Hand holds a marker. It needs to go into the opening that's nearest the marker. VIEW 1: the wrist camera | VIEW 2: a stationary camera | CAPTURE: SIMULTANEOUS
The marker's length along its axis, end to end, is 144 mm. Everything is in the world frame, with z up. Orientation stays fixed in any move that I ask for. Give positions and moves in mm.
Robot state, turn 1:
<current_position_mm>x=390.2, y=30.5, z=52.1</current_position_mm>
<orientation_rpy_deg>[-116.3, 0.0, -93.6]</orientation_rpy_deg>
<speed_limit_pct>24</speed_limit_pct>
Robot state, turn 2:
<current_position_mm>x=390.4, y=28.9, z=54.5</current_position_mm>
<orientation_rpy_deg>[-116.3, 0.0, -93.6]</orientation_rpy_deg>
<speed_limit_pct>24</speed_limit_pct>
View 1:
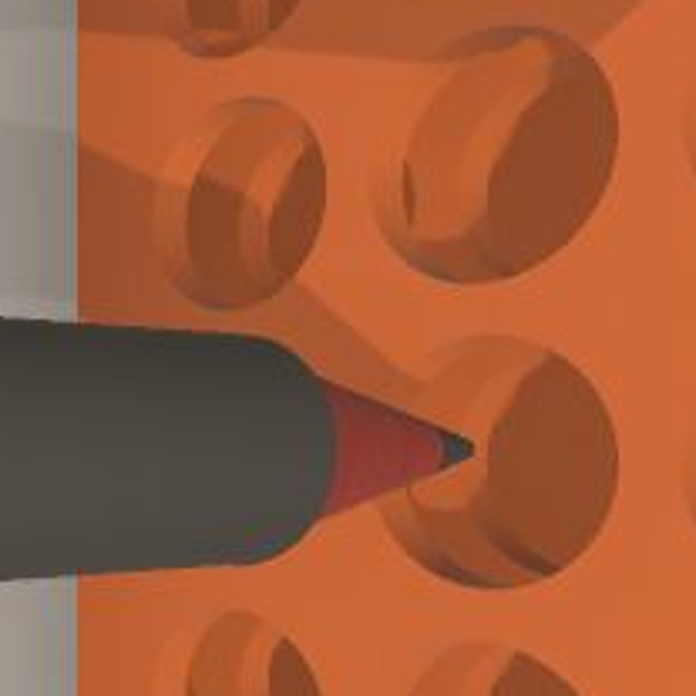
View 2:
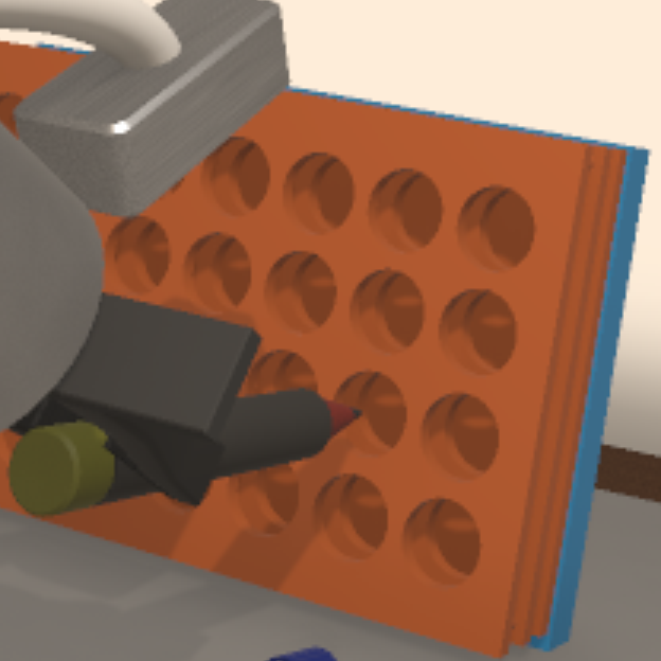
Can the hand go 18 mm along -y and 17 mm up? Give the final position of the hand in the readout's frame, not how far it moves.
x=390.4, y=10.9, z=71.5
